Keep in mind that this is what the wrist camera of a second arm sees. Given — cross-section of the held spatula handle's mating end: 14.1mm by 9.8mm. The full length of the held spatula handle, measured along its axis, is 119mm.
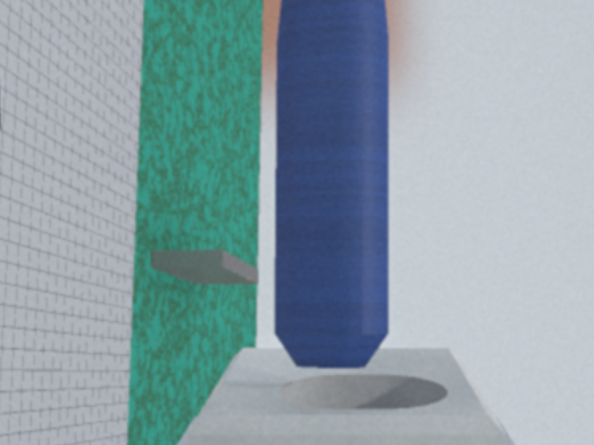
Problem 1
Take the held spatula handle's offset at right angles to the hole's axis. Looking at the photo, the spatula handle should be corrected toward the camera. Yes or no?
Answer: No
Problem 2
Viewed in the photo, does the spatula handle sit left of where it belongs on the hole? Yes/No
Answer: Yes
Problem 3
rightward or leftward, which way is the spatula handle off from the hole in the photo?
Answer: leftward
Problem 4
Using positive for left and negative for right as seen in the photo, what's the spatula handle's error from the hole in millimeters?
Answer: +3.9 mm
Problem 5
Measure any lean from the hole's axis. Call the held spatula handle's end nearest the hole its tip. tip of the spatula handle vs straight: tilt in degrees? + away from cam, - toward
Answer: -10°
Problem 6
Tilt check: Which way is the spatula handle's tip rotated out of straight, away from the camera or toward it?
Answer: The tip is rotated 10° toward the camera.
